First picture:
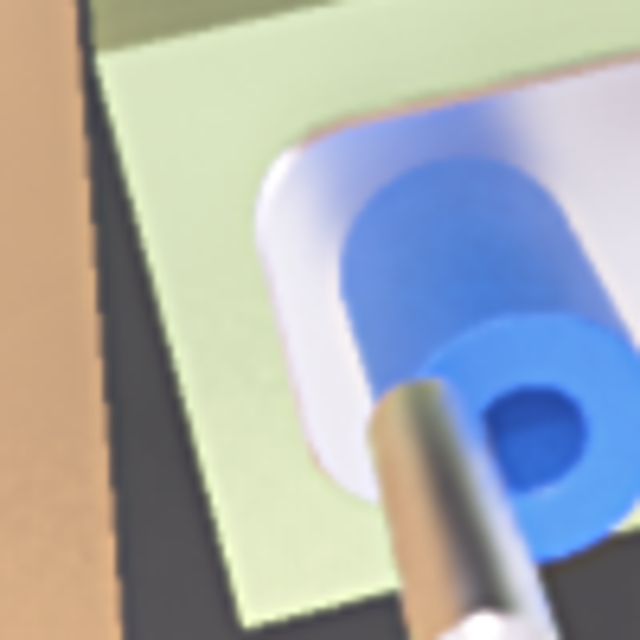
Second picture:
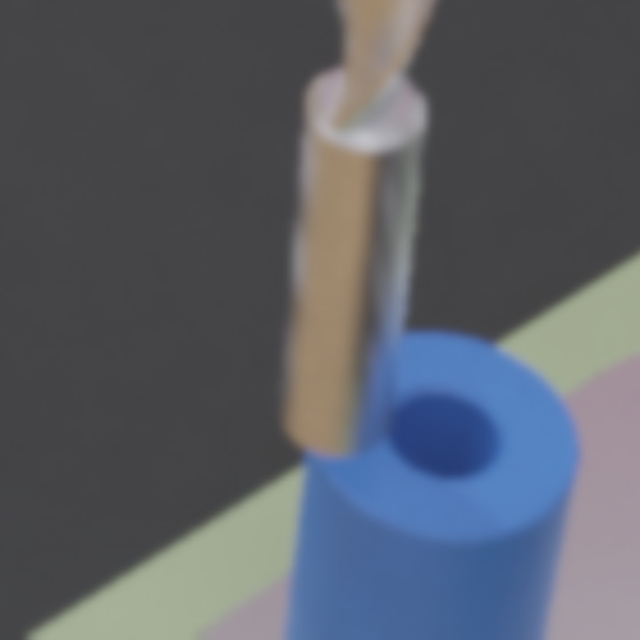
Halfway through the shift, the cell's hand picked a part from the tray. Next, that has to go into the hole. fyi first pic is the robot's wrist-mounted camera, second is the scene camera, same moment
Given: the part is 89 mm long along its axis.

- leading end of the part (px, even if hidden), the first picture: (423, 426)
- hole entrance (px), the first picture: (531, 442)
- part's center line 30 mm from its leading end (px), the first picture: (476, 612)
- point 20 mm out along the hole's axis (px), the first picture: (580, 558)
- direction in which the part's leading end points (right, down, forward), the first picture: [-0.19, -0.38, 0.91]
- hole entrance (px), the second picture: (445, 431)
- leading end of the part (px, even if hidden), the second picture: (334, 421)
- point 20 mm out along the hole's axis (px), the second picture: (469, 276)
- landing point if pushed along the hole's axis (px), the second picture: (332, 439)
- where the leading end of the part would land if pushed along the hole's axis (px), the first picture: (418, 413)
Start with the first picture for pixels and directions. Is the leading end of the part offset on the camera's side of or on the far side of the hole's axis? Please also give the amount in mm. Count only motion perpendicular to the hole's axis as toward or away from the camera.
camera's side, 6.6 mm
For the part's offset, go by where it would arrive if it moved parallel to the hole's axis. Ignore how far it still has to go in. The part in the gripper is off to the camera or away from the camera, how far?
To the camera, 6.6 mm.
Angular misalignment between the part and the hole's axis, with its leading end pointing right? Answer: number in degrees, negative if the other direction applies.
1
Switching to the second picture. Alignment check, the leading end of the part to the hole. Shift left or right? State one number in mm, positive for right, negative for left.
10.0
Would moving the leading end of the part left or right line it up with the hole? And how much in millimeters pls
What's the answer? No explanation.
right, 10.0 mm
